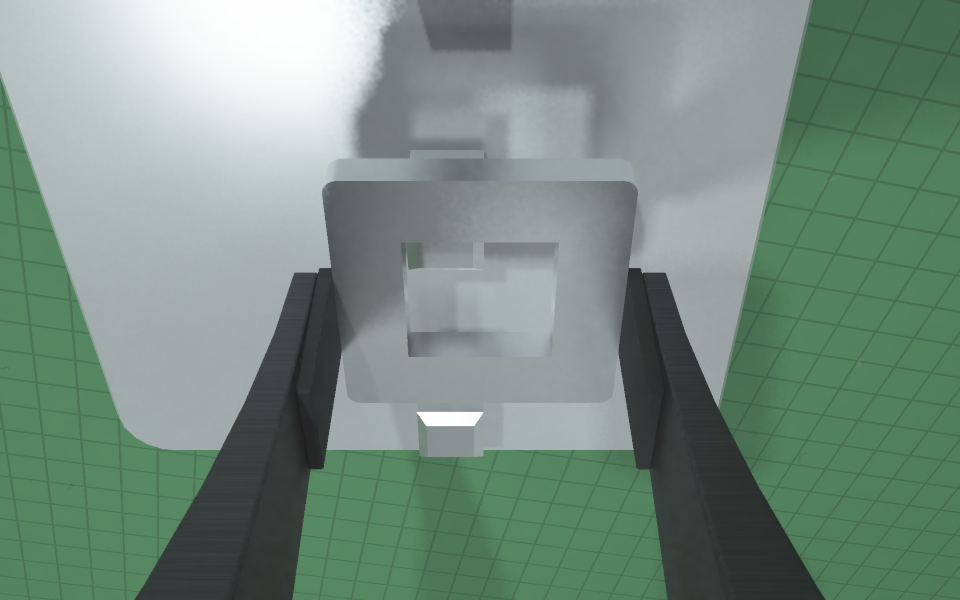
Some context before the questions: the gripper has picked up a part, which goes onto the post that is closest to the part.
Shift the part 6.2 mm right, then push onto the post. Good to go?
No. That move goes the wrong way. Move the part 6.2 mm left. Then push it straight on.

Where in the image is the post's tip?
[445, 246]

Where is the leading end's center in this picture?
[480, 277]

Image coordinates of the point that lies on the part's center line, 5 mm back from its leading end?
[480, 296]

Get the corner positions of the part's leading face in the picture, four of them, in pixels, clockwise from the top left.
[325, 157], [634, 157], [608, 377], [351, 377]

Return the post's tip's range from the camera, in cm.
17.3 cm

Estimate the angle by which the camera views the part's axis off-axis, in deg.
39

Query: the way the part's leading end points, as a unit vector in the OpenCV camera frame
[0.00, -0.65, 0.76]

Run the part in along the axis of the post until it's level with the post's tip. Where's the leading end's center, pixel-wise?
[480, 258]

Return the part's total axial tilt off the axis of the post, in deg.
0
